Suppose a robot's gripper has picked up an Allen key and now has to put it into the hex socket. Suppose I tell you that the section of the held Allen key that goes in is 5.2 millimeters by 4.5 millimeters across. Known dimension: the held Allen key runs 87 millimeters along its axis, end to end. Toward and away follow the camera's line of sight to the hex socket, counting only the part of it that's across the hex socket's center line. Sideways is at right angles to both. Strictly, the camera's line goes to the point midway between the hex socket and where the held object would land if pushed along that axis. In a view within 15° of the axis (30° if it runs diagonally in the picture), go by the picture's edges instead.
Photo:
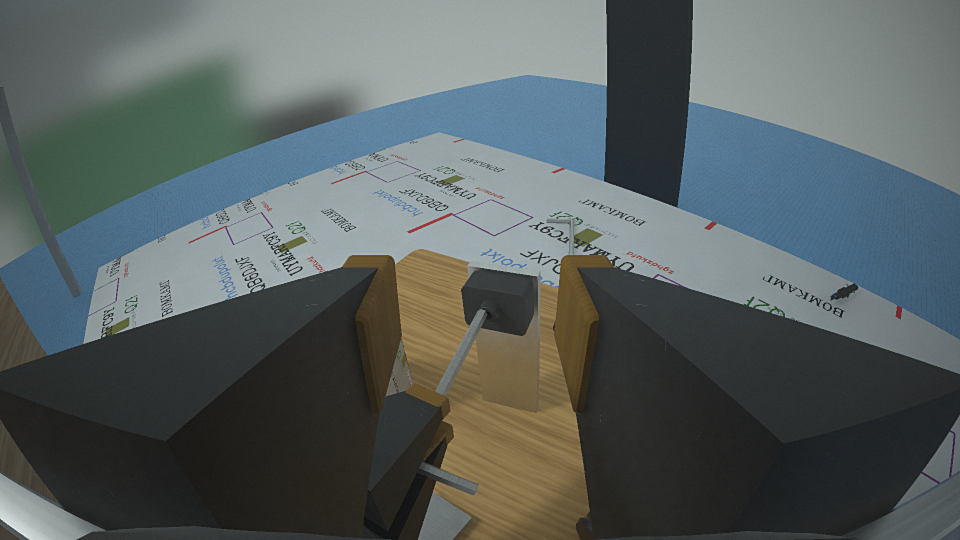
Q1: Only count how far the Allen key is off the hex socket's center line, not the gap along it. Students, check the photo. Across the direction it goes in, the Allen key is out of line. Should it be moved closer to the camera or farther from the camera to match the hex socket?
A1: Farther

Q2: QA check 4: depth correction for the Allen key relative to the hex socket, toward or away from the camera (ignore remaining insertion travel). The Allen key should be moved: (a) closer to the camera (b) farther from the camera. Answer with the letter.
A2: b

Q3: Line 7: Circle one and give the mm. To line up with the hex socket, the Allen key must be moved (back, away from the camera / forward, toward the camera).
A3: Back, away from the camera, 2 mm

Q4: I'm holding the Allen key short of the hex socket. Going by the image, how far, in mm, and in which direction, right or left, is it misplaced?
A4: 3 mm, left

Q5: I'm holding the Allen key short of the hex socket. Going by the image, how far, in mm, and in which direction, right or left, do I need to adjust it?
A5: 3 mm, right

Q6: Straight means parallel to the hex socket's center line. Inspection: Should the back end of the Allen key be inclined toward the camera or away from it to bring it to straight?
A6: The back end should be inclined 5° toward the camera.

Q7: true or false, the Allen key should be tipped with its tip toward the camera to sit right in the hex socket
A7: false

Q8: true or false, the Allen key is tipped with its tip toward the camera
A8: true

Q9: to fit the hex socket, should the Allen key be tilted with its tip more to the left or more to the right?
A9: right

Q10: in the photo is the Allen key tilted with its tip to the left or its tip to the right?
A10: left
